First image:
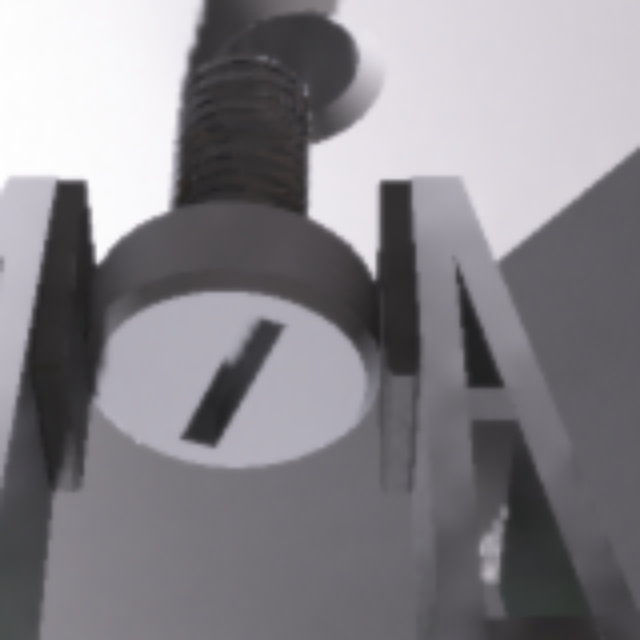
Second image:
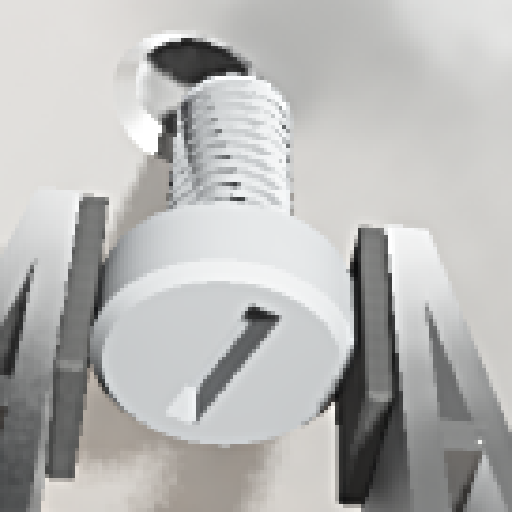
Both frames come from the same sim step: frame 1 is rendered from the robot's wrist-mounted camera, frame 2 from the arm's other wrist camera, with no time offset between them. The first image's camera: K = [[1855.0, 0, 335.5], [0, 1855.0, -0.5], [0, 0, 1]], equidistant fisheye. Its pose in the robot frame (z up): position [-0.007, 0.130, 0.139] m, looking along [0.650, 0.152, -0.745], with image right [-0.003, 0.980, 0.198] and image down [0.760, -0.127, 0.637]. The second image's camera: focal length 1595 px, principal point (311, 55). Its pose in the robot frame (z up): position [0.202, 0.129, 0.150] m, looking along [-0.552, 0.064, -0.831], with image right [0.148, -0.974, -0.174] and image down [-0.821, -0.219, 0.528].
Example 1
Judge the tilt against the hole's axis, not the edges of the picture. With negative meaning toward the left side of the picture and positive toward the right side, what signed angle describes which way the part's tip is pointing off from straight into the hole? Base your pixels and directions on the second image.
-11°
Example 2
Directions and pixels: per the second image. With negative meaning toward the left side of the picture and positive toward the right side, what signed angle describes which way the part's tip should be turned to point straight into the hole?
+11°
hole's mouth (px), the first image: (294, 82)
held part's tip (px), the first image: (244, 101)
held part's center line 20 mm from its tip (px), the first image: (236, 261)
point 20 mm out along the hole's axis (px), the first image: (339, 246)
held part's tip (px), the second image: (234, 117)
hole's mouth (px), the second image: (191, 102)
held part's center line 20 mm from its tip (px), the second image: (227, 257)
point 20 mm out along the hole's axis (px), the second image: (139, 223)
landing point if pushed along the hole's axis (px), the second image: (236, 110)
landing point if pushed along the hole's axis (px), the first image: (241, 91)
